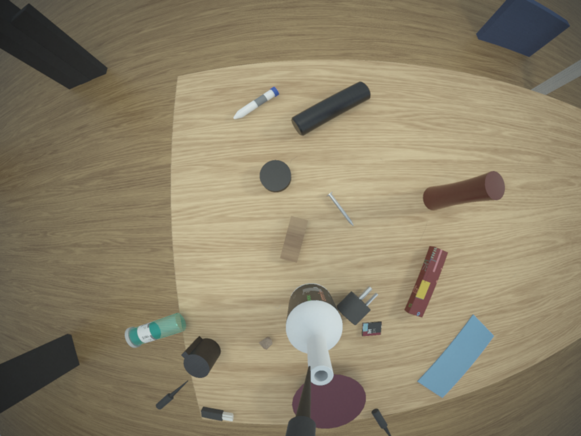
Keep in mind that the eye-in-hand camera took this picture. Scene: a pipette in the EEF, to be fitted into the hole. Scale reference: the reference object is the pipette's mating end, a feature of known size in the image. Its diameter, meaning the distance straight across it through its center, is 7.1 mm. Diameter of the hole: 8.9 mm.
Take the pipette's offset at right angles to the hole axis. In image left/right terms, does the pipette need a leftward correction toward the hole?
No
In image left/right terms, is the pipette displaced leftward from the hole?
Yes
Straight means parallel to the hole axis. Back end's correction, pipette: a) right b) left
a
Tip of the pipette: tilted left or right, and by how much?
Right by 5°
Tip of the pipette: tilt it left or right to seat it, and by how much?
Left by 5°
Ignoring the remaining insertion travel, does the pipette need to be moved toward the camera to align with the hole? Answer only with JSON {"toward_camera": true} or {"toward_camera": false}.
{"toward_camera": false}
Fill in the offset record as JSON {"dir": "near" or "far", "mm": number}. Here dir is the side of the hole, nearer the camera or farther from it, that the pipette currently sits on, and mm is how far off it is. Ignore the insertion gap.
{"dir": "near", "mm": 14.7}
